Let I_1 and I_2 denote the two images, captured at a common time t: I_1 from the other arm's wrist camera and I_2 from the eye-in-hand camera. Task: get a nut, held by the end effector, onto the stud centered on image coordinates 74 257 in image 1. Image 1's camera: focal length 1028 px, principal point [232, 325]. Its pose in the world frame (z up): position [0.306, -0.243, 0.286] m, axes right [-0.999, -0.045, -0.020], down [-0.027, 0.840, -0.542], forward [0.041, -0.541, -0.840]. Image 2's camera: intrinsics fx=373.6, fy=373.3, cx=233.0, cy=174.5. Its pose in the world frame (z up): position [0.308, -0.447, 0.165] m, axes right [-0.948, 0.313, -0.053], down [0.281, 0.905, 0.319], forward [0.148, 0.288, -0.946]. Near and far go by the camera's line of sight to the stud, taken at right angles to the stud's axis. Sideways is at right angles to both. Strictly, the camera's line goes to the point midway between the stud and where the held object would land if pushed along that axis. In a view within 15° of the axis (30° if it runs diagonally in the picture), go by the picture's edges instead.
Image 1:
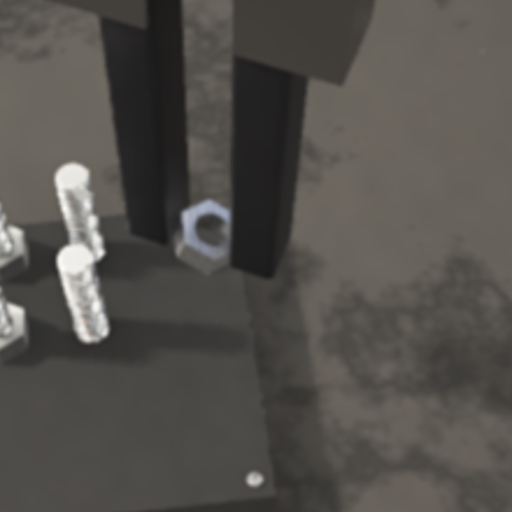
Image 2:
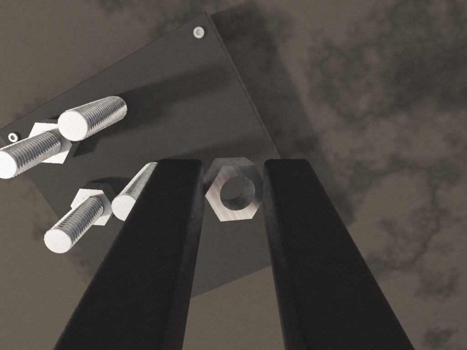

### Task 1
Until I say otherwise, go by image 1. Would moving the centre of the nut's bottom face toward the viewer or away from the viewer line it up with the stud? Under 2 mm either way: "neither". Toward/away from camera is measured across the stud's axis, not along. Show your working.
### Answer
Image 1: leading end at [203, 244], stud at [74, 257]
Image 2: leading end at [228, 183], stud at [125, 208]
Let g be the gap along the axis, d the offset away from image 1's camera, and s the offset to the right in image 1
s ≈ 35.8 mm
In image 1 it looks -4.6 mm out along the axis: 0.61 g + 0.79 d - 0.08 s = -4.6
In image 2 it looks 18.9 mm across the axis (right is positive): -0.94 d + 0.33 s = 18.9
Solving: g = 6.9 mm, d = -7.5 mm
Final answer: away
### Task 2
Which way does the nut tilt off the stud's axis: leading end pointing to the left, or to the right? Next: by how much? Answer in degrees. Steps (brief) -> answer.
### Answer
Leading end at [203, 244]
10 mm back along its center line: [214, 226]
If it were straight, that would be at [201, 221]
The difference has a component of 11.2 px to the right
At about 3.75 px/mm, that's 11.2 / 3.75 = 3.0 mm
Its rear end leans asin(3.0 / 10) = 17° that way, so its leading end points to the left
Final answer: left, 17°
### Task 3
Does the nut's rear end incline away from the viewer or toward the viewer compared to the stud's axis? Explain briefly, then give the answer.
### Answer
Leading end at [203, 244]
10 mm back along its center line: [214, 226]
If it were straight, that would be at [201, 221]
The difference has a component of 5.3 px toward the viewer
At about 2.96 px/mm, that's 5.3 / 2.96 = 1.8 mm
Its rear end leans asin(1.8 / 10) = 10° that way, so its leading end points away from the viewer
Final answer: toward
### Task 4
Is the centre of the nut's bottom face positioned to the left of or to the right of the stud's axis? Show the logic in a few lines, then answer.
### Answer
Leading end at [203, 244], stud at [74, 257]
Gap along the axis ≈ 6.9 mm
Pushed straight on, it lands at [204, 259]
Its miss has a component of 127.7 px to the right
Scale that way ≈ 3.57 px/mm
Offset = 127.7 / 3.57 = 35.8 mm
Final answer: right
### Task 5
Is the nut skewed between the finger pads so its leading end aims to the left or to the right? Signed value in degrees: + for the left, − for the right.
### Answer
17
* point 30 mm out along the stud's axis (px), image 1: [57, 188]
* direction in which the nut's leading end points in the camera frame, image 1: [-0.31, 0.41, 0.86]
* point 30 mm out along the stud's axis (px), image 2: [87, 256]
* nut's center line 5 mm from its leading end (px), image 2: [234, 189]
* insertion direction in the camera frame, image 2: [0.05, -0.32, 0.95]
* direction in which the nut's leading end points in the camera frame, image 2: [-0.30, -0.30, 0.91]
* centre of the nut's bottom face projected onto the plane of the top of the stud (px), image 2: [230, 176]
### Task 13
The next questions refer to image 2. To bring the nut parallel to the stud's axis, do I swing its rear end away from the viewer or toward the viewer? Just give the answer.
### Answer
away
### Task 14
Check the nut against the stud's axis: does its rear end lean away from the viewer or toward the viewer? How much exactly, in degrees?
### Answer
toward, 10°
